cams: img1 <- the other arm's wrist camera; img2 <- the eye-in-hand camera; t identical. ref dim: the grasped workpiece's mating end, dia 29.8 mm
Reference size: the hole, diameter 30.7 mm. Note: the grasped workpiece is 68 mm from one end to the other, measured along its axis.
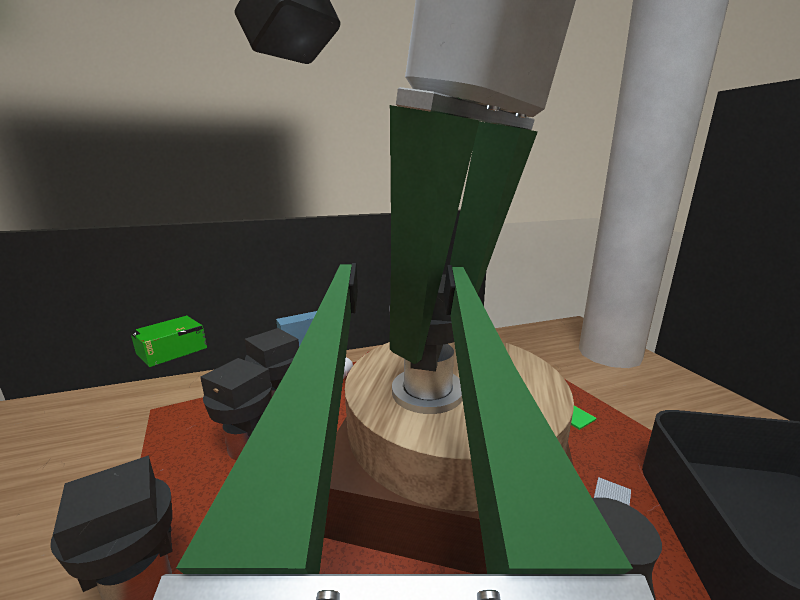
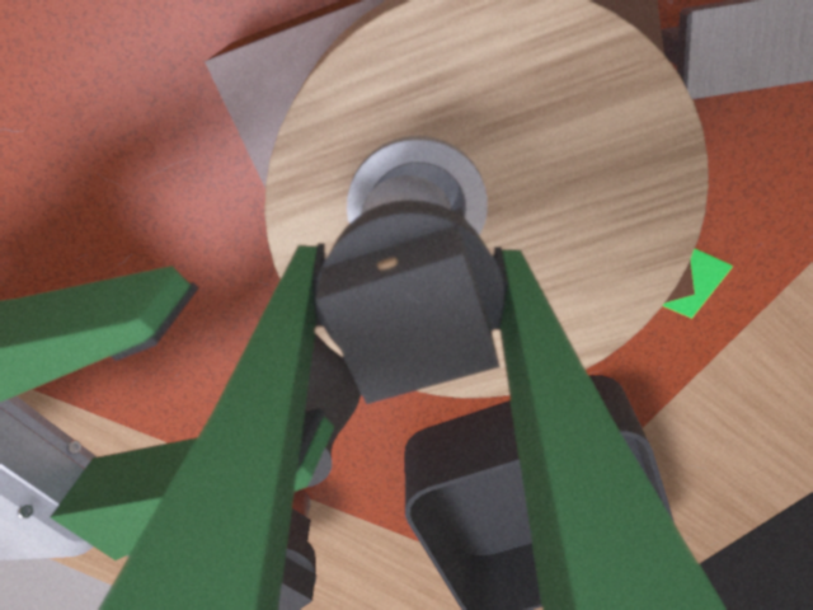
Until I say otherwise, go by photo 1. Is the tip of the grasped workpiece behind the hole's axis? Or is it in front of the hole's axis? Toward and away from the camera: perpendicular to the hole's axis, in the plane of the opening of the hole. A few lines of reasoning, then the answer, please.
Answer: Photo 1: leading end at (428,386), hole at (427,385)
Photo 2: leading end at (406,217), hole at (417,209)
Let g be the gap along the axis, d the offset away from photo 1's camera, and s the offset to the right in photo 1
s ≈ 0.2 mm
In photo 1 it looks -0.5 mm out along the axis: 0.84 g + 0.54 d = -0.5
In photo 2 it looks -3.6 mm across the axis (right is positive): 0.91 d + 0.41 s = -3.6
Solving: g = 2.0 mm, d = -4.0 mm
=> in front
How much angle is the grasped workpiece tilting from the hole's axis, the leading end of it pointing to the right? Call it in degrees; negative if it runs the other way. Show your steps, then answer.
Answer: Leading end at (428,386)
30 mm back along its center line: (429,342)
If it were straight, that would be at (428,342)
The difference has a component of 0.3 px to the right
At about 1.68 px/mm, that's 0.3 / 1.68 = 0.2 mm
Its rear end leans asin(0.2 / 30) = 0° that way
=> 0
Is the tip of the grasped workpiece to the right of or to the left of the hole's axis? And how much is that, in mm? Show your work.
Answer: Leading end at (428,386), hole at (427,385)
Gap along the axis ≈ 1.9 mm
Pushed straight in, it lands at (428,389)
Its miss has a component of 0.3 px to the right
Scale that way ≈ 1.59 px/mm
Offset = 0.3 / 1.59 = 0.2 mm
=> right, 0.2 mm
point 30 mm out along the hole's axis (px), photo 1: (428,342)
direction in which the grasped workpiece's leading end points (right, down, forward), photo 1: [0.00, 0.94, 0.34]
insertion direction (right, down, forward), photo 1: [0.01, 0.94, 0.34]
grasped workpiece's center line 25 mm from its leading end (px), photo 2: (408,252)
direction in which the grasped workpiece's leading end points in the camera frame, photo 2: [-0.01, -0.52, 0.86]
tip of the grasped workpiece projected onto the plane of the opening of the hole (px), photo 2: (406,215)
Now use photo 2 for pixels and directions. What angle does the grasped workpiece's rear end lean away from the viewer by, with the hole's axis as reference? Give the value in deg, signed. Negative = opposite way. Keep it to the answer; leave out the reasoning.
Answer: 0
